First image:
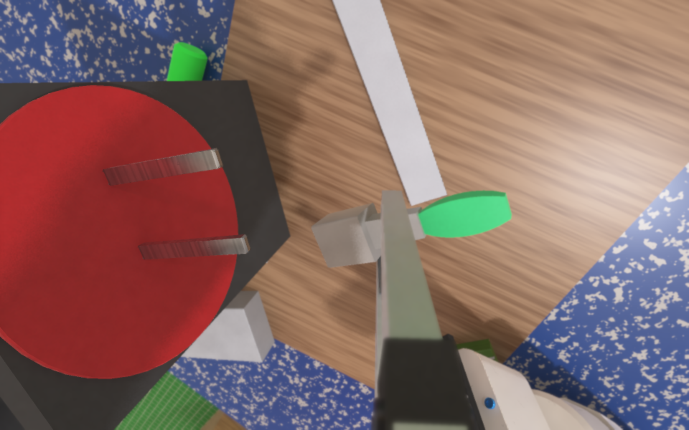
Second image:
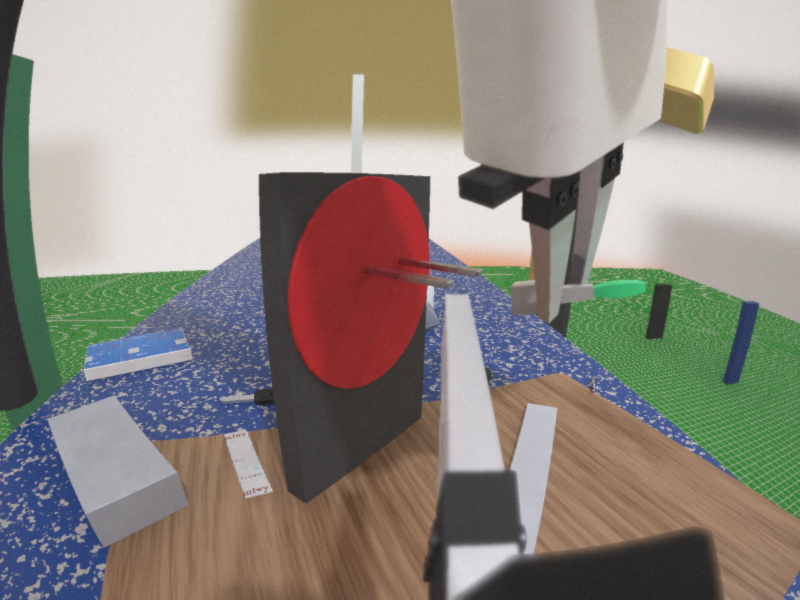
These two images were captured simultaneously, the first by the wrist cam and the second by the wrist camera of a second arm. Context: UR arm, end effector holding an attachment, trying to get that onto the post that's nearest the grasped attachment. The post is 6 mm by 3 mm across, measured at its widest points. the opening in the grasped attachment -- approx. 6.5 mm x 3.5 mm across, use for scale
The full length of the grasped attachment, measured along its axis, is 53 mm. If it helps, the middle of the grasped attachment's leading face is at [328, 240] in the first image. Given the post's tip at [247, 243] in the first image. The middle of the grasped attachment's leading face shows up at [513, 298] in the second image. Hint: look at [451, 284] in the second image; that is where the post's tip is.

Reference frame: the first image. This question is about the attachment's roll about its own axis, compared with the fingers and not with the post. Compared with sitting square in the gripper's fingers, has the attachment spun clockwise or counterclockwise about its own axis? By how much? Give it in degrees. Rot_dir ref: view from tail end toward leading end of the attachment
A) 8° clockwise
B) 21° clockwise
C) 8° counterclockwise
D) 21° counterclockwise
B

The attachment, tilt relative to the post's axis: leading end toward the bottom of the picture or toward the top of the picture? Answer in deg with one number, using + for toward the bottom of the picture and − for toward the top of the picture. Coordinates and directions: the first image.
6

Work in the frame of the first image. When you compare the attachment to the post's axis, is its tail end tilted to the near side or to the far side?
Near side

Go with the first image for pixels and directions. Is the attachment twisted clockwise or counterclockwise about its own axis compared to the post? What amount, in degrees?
2° clockwise

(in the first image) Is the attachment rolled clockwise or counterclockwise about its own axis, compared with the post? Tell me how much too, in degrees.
2° clockwise

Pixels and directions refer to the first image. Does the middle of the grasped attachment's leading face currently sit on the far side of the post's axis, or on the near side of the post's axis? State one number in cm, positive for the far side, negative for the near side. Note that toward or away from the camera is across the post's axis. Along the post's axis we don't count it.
0.1

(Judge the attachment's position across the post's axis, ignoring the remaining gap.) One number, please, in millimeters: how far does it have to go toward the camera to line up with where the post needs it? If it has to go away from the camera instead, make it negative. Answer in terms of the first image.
+1 mm
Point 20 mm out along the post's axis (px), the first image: [300, 239]
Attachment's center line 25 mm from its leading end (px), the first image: [399, 226]
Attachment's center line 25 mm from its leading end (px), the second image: [575, 292]
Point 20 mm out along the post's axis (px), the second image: [493, 292]
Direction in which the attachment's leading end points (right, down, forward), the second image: [-0.90, 0.09, 0.42]
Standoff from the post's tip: 2.9 cm
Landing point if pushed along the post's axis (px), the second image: [449, 286]
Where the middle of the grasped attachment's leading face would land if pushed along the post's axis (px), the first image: [249, 245]
